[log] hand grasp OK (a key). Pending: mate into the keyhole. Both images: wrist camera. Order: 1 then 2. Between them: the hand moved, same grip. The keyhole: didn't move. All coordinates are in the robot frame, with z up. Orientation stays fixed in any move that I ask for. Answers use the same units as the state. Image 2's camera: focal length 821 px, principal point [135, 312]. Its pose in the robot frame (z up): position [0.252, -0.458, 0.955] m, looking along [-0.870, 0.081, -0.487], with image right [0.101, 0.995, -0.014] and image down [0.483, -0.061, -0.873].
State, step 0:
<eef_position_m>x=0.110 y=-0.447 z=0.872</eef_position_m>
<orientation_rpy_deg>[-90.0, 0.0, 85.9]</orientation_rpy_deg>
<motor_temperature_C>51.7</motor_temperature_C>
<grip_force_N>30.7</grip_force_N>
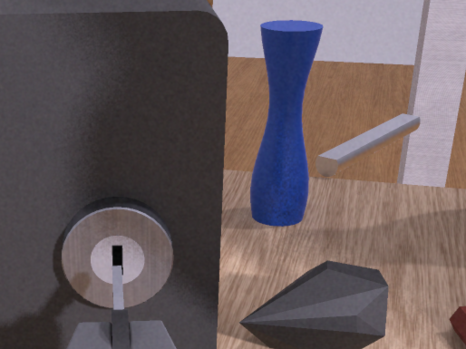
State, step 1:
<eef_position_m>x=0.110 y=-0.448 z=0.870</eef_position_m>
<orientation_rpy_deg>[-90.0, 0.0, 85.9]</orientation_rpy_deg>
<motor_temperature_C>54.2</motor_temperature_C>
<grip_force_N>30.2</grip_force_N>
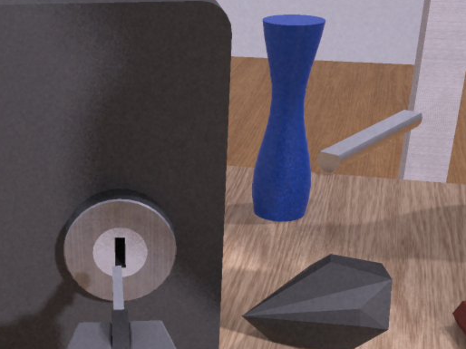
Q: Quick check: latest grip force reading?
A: 30.2 N

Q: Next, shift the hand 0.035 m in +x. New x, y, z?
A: x=0.145 y=-0.448 z=0.870

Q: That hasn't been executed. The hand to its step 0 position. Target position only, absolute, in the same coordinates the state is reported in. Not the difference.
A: x=0.110 y=-0.447 z=0.872

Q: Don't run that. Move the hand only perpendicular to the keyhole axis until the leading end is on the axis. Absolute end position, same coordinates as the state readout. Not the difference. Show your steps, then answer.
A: Now at x=0.110 y=-0.448 z=0.870
Move by x=0.000 y=0.001 z=-0.003
x: 0.110 + 0.000 = 0.110
y: -0.448 + 0.001 = -0.447
z: 0.870 - 0.003 = 0.867
Final answer: x=0.110 y=-0.447 z=0.867
